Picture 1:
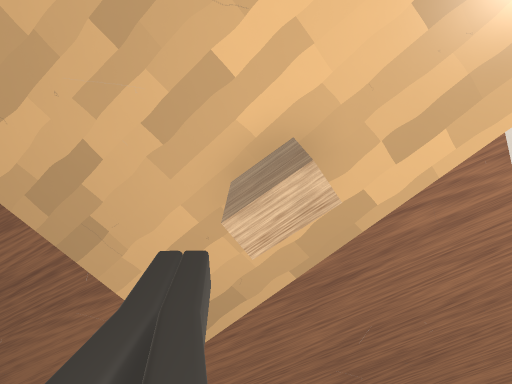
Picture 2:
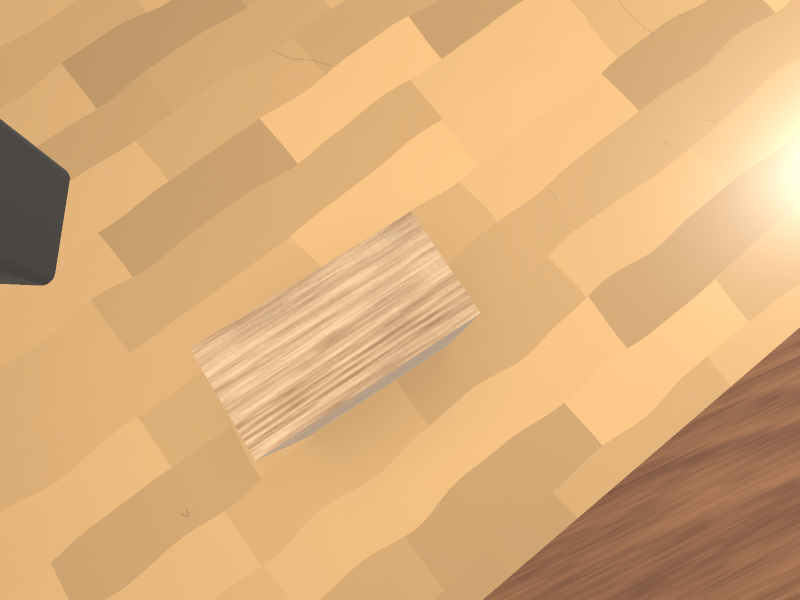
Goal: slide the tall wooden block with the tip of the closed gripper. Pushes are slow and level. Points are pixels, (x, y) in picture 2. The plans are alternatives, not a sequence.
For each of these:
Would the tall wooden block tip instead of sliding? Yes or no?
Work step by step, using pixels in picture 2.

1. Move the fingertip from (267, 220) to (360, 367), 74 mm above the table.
Center of mass: (348, 346)
The push is 74 mm up, and the edge of the base is 16 mm past the center of mass.
Tipping takes table friction over about 0.2, and most tables have more.
Answer: Yes

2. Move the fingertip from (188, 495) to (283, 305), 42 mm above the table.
Center of mass: (348, 346)
The push is 42 mm up, and the edge of the base is 31 mm past the center of mass.
Tipping takes table friction over about 0.7, and most tables have less.
Answer: No
